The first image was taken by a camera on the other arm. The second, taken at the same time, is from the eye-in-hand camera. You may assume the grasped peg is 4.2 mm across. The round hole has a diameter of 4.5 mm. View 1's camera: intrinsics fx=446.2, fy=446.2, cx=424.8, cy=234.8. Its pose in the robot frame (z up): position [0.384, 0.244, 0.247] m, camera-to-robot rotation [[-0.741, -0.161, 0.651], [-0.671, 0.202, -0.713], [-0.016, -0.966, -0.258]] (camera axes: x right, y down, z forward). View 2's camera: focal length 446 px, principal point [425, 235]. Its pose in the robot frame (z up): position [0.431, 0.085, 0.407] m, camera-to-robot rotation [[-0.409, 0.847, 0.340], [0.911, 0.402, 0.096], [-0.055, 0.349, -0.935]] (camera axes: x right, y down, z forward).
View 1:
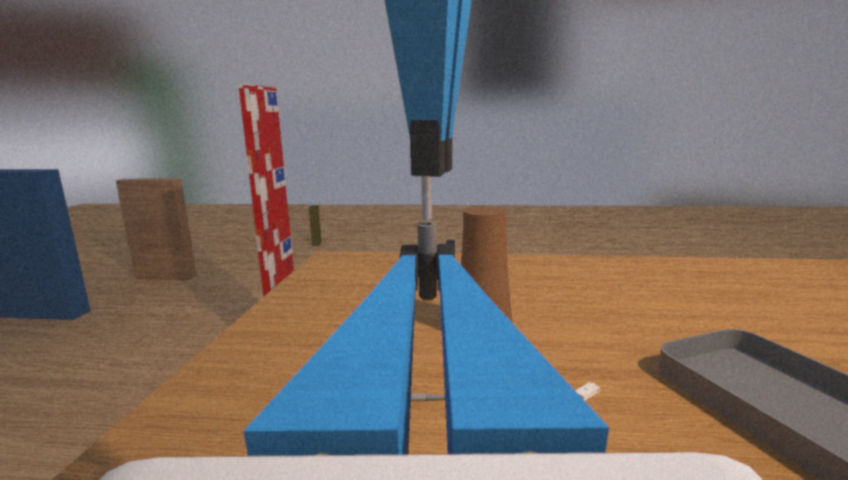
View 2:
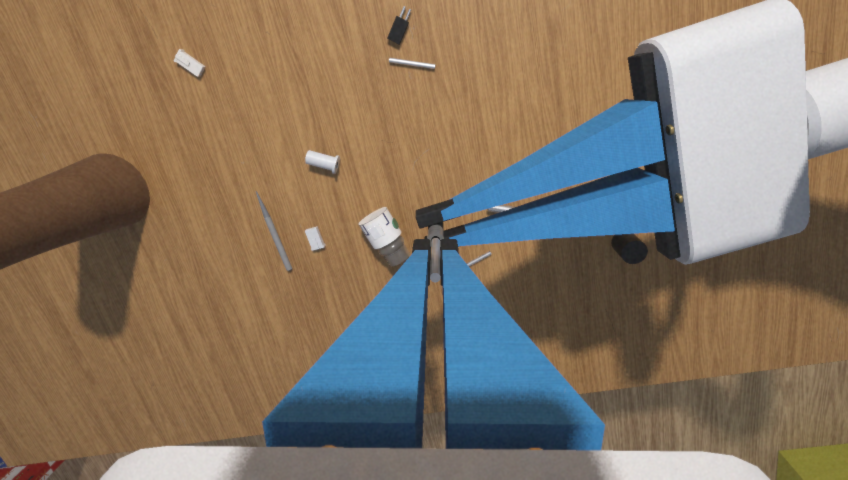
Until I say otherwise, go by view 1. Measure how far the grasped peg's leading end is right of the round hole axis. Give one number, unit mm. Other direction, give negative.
0
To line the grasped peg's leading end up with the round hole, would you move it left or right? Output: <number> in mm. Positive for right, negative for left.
0
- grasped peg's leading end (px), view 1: [426, 218]
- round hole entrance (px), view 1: [426, 223]
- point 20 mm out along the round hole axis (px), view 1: [425, 175]
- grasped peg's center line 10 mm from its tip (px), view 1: [426, 194]
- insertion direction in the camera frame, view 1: [0.02, 0.96, 0.29]
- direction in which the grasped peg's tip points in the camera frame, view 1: [0.02, 0.96, 0.29]
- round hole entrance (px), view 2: [435, 240]
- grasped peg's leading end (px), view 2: [435, 241]
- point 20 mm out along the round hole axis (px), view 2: [435, 256]
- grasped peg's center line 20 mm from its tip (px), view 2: [435, 258]
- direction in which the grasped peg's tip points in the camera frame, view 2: [0.03, -0.34, 0.94]
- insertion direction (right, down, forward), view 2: [0.03, -0.34, 0.94]
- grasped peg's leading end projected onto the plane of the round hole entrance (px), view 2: [435, 240]
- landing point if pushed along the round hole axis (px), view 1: [426, 223]
